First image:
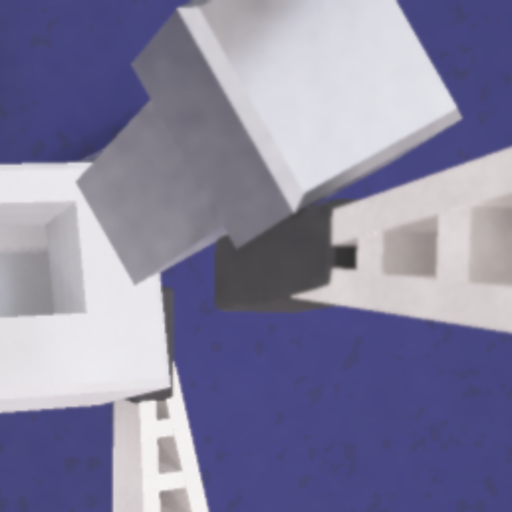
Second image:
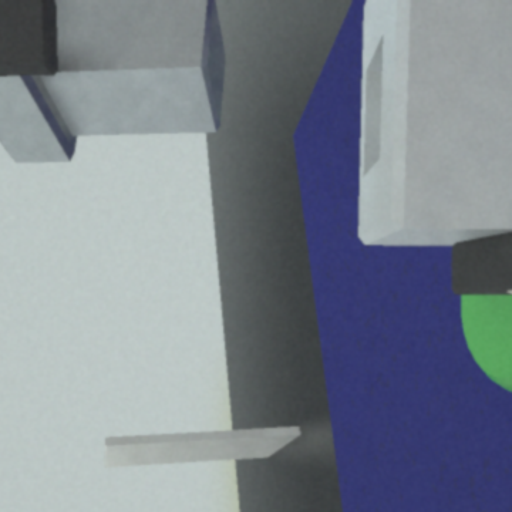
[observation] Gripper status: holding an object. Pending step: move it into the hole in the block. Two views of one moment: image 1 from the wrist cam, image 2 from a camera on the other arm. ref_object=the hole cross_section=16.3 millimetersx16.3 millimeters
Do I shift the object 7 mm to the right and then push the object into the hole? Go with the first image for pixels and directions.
No. That move goes the wrong way. Tilt the object's tail end 4.8° toward the bottom of the picture, pivoting on its tip. Turn it 23.9° clockwise, as seen from its tail end. Move the object 7 mm to the left. Then slide it straight in.
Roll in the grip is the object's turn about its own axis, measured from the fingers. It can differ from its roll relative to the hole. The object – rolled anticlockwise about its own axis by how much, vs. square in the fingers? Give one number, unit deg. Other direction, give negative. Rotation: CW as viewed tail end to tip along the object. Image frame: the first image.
28.4
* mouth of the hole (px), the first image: [28, 259]
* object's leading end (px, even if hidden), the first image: [149, 210]
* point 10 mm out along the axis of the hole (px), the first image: [54, 240]
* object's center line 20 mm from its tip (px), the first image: [239, 135]
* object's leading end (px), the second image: [217, 61]
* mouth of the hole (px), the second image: [372, 111]
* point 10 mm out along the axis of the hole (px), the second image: [303, 111]
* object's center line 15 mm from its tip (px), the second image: [117, 65]
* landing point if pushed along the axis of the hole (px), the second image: [373, 59]
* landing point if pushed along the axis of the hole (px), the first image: [75, 257]
